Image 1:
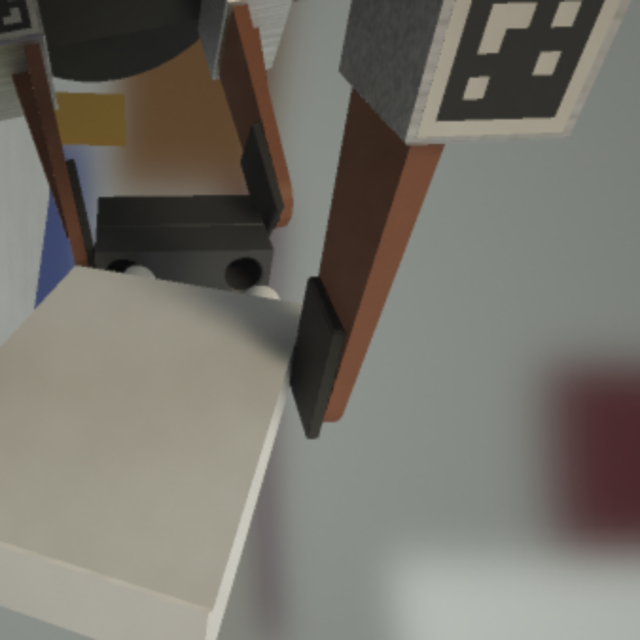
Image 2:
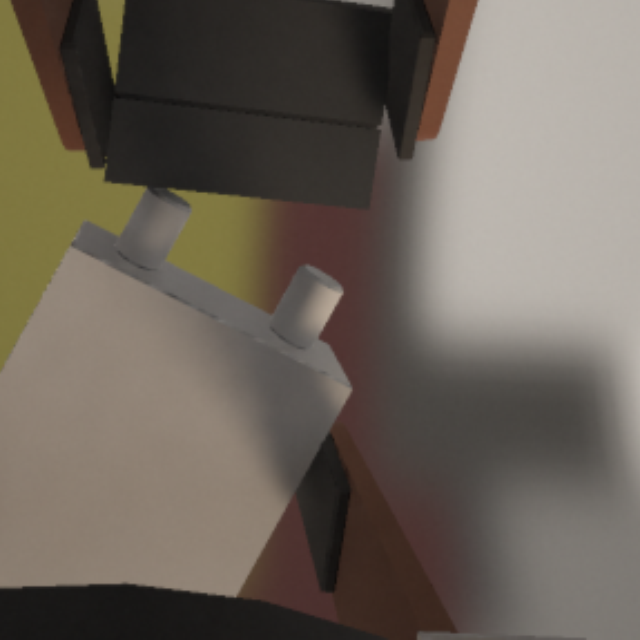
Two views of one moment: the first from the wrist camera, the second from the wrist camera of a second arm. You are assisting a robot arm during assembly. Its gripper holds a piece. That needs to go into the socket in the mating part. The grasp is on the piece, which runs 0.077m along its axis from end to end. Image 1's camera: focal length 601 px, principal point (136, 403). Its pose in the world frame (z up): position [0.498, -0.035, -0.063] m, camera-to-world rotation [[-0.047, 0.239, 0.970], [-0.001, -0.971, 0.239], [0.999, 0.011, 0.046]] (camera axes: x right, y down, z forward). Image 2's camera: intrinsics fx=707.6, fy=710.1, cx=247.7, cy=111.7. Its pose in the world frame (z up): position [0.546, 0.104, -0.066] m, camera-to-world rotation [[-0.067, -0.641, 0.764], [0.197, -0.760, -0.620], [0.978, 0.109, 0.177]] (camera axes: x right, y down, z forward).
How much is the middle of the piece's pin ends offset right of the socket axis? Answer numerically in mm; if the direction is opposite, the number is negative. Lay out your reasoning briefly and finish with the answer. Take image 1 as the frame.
Leading end at (199, 290), socket at (183, 276)
Gap along the axis ≈ 7.3 mm
Pushed straight in, it lands at (196, 273)
Its miss has a component of 13.5 px right
Scale that way ≈ 4.45 px/mm
Offset = 13.5 / 4.45 = 3.0 mm
Answer: +3.0
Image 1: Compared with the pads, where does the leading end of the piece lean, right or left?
right
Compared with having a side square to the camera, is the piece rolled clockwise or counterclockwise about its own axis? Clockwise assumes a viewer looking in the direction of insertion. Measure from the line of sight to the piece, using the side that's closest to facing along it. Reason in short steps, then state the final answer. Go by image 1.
Across its leading end, its midline runs from (125, 277) to (279, 303)
Square to the camera, that would run from (130, 250) to (269, 330)
So it's rolled about 23° counterclockwise
Answer: counterclockwise
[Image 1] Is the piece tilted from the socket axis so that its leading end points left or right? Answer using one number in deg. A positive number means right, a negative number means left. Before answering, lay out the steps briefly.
Leading end at (199, 290)
50 mm back along its center line: (111, 443)
If it were straight, that would be at (231, 461)
The difference has a component of 114.9 px left
At about 6.35 px/mm, that's 114.9 / 6.35 = 18.1 mm
Its back end leans asin(18.1 / 50) = 21° that way, so its leading end points right
Answer: +21
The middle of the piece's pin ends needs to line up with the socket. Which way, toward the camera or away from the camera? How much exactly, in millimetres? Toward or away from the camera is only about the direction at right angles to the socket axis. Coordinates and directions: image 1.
away, 0.1 mm
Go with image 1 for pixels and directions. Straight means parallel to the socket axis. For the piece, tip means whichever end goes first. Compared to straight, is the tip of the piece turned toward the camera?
No
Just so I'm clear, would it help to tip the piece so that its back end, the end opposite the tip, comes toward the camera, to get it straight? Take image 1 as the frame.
No
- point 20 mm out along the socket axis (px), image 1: (190, 326)
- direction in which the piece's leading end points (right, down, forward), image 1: [0.35, -0.62, 0.70]
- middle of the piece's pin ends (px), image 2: (248, 236)
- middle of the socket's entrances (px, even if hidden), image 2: (235, 187)
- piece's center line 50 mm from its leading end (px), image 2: (93, 514)
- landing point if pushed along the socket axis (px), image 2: (254, 190)
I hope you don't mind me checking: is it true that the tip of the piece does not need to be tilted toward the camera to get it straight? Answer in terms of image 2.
No
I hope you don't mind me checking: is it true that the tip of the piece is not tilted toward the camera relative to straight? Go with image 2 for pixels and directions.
Yes
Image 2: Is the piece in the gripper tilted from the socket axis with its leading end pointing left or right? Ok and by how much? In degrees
right, 21 deg
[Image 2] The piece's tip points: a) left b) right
b
